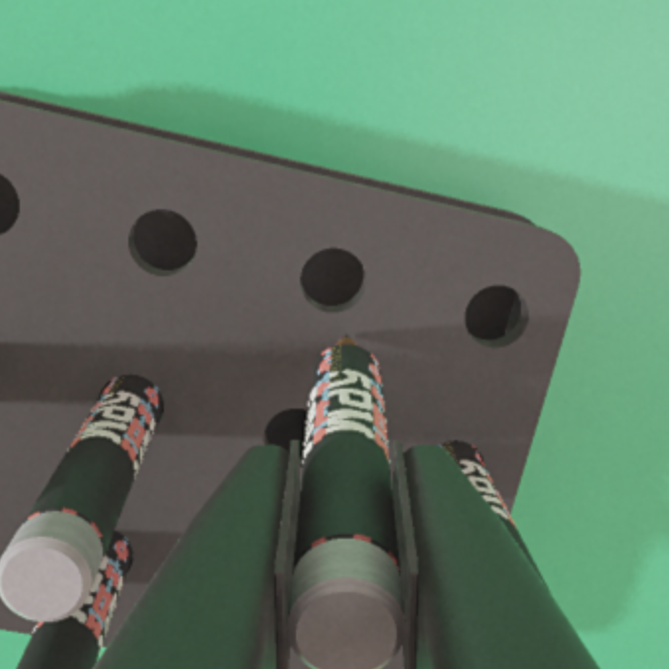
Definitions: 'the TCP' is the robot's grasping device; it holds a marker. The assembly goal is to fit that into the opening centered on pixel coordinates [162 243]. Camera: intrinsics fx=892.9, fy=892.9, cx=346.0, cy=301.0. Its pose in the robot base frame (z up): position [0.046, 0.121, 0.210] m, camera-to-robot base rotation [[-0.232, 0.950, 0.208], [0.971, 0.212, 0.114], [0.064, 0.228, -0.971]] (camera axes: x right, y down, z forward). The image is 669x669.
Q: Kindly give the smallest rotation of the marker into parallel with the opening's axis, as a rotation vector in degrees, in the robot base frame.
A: [-3, -5, 0]

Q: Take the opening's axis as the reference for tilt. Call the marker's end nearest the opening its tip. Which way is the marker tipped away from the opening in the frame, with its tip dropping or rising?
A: rising

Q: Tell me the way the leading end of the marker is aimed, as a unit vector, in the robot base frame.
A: [-0.08, 0.05, -1.00]

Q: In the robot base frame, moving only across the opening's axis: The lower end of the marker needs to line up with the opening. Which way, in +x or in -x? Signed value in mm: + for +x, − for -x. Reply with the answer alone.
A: -11

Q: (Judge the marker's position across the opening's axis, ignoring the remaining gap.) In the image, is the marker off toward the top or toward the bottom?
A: Bottom

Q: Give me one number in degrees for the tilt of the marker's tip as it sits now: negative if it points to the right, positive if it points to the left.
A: -4°

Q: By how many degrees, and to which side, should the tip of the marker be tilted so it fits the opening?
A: 4° to the left

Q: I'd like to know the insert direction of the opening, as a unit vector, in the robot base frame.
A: [0.00, 0.00, -1.00]

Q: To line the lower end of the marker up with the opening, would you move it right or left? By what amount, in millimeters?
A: 37 mm left

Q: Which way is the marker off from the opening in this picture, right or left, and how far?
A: Right, 37 mm

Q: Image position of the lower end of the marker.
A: [346, 337]

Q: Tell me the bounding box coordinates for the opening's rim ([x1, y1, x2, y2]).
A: [128, 209, 196, 276]

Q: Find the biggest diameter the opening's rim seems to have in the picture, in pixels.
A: 69

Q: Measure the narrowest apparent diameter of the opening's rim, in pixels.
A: 66

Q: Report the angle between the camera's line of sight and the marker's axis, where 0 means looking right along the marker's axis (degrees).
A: 19

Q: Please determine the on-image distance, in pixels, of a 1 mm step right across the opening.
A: 5.0

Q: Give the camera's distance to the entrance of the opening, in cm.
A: 18.3 cm

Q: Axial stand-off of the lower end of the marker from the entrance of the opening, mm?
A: Can't tell exactly when looking along the axis: probably 0 to 12 mm. A look from the side would help.

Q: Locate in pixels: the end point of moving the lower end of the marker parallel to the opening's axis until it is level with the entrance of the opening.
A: [345, 335]

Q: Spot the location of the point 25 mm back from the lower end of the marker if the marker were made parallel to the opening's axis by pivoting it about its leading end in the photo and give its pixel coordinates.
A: [355, 374]

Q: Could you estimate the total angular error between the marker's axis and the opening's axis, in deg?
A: 5
